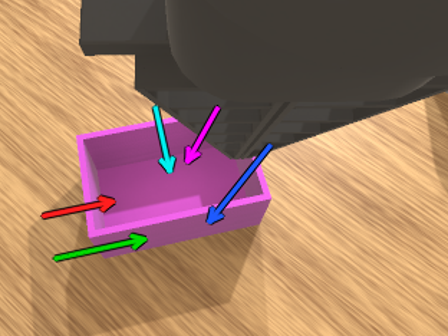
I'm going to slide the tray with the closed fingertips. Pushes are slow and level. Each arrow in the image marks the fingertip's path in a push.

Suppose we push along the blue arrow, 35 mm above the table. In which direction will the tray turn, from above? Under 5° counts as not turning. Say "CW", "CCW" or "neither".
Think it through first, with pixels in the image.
The push goes from (269, 145) to (209, 221).
In the image, it goes mostly down.
The center of mass is at (172, 184). Projected to the push's height, it's at (171, 176).
The push's line passes right of the center of mass.
Pushing down, right of the center of mass, turns it clockwise.
Answer: CW
